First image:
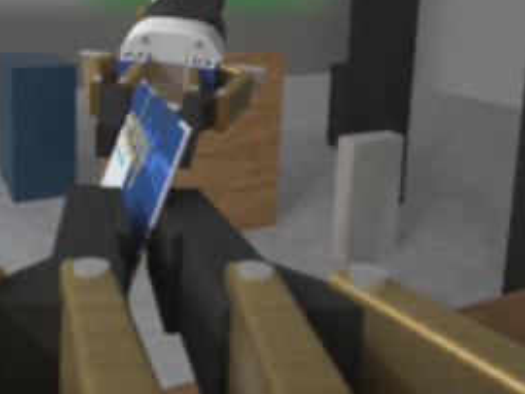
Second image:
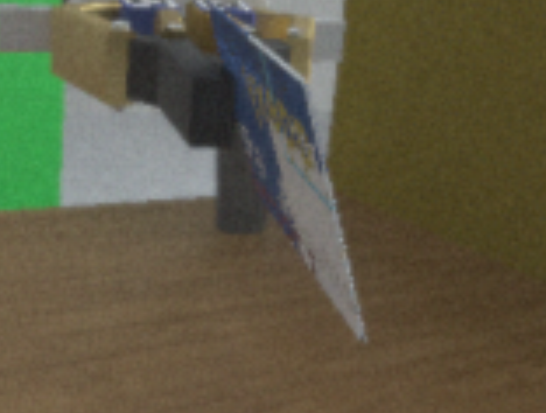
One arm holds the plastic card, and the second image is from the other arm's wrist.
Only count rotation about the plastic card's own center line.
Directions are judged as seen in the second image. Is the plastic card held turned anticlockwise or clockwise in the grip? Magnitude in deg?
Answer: anticlockwise, 18 deg
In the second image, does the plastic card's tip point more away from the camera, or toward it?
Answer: toward
